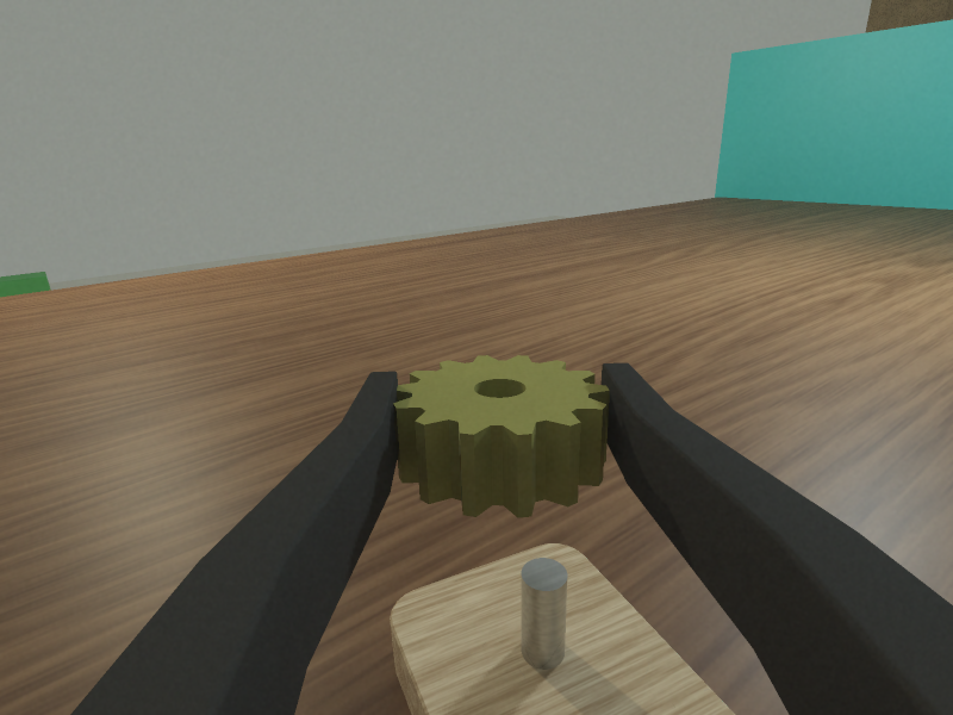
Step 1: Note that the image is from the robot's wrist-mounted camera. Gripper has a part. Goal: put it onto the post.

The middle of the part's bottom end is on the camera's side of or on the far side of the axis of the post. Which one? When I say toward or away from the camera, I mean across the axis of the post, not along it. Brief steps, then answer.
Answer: Leading end at [500, 458], post at [544, 573]
Gap along the axis ≈ 30.2 mm
Pushed straight on, it lands at [502, 557]
Its miss has a component of 14.8 px away from the camera
Scale that way ≈ 2.73 px/mm
Offset = 14.8 / 2.73 = 5.4 mm
Answer: far side
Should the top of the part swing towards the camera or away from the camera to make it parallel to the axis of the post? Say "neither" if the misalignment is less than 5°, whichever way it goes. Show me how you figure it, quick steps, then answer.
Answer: Leading end at [500, 458]
10 mm back along its center line: [500, 420]
If it were straight, that would be at [500, 421]
The difference has a component of 1.0 px away from the camera
At about 1.95 px/mm, that's 1.0 / 1.95 = 0.5 mm
Its top leans asin(0.5 / 10) = 3° that way, so its leading end points towards the camera
Answer: neither
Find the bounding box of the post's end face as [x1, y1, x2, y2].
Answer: [521, 557, 567, 590]
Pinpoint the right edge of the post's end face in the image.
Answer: [567, 574]
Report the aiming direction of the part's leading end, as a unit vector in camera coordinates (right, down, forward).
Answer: [0.03, 0.95, 0.31]
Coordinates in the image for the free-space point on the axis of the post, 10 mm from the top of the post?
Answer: [544, 541]
